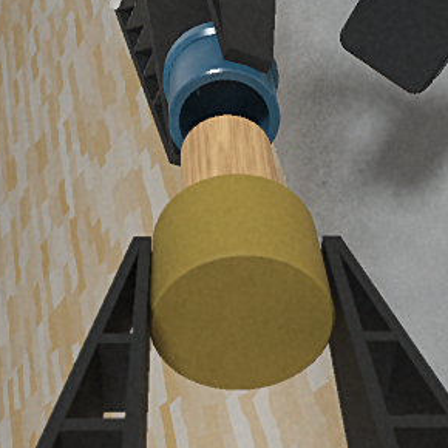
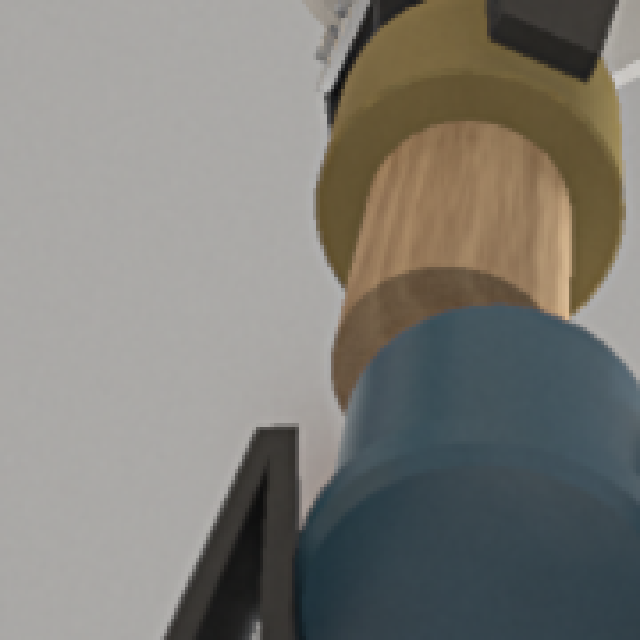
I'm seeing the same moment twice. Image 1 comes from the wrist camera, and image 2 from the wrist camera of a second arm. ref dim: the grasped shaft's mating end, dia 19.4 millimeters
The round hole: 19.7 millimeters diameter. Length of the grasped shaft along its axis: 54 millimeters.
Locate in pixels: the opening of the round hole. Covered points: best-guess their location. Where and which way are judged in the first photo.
(224, 121)

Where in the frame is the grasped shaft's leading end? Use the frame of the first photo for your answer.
(226, 156)

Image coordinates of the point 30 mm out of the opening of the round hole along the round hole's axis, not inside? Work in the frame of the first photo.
(231, 198)

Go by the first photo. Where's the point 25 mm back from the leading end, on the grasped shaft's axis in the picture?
(232, 223)

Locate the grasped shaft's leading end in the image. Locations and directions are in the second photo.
(448, 373)

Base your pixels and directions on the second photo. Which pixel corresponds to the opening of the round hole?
(498, 439)

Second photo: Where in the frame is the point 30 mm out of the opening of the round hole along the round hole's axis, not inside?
(510, 271)

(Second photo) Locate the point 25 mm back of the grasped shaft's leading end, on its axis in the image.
(465, 242)

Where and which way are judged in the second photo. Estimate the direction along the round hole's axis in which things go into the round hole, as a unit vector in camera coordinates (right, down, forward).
[-0.10, 0.49, -0.86]

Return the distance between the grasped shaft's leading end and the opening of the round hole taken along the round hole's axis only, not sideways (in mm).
6

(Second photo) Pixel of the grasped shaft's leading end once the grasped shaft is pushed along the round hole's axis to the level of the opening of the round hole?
(443, 413)

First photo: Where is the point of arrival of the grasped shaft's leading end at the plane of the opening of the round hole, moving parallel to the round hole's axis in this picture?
(224, 140)

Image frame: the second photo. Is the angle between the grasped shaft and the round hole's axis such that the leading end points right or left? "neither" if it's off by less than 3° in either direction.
neither

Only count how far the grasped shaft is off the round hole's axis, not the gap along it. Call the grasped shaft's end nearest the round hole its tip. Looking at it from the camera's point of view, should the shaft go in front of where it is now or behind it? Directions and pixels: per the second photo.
behind

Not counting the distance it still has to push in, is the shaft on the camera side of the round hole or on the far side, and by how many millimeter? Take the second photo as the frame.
On the camera side, 2 mm.
